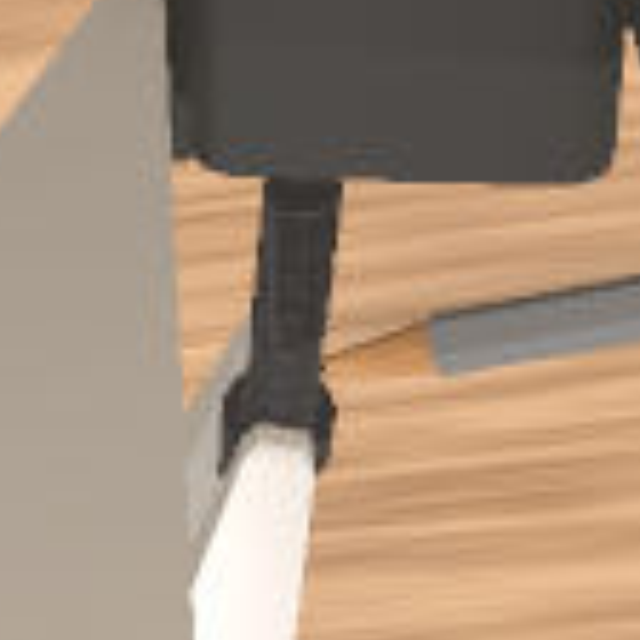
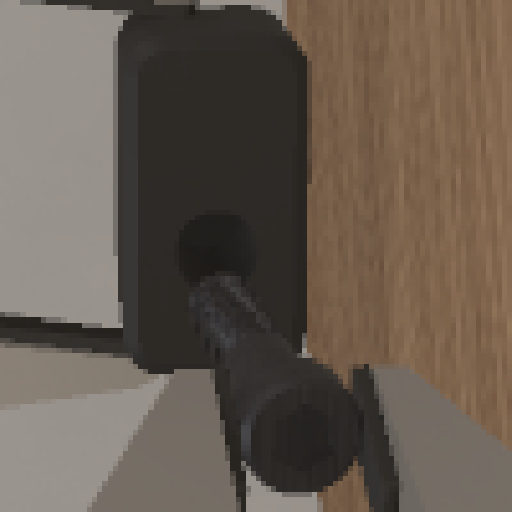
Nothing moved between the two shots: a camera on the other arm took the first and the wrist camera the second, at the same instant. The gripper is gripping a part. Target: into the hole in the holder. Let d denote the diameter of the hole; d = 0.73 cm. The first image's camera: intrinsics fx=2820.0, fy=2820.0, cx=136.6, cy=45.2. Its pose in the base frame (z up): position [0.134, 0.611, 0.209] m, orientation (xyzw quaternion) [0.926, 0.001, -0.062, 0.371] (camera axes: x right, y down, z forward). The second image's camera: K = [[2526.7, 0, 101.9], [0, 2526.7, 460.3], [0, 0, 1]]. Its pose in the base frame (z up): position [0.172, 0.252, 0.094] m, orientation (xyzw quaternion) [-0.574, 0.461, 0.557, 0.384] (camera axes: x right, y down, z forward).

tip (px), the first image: [303, 184]
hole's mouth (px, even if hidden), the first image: [348, 116]
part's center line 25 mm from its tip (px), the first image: [281, 389]
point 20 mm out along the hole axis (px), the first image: [345, 314]
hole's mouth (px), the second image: [217, 252]
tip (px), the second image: [221, 305]
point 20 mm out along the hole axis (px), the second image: [234, 304]
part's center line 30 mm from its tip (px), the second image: [296, 425]
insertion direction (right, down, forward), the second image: [-0.02, -0.28, 0.96]
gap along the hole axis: 6.6 mm
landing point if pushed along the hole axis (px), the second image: [216, 288]
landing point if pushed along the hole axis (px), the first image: [303, 116]
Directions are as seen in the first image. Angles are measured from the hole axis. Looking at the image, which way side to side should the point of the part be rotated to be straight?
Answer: Left
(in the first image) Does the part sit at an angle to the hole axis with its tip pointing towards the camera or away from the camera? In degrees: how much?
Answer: towards, 6.8°
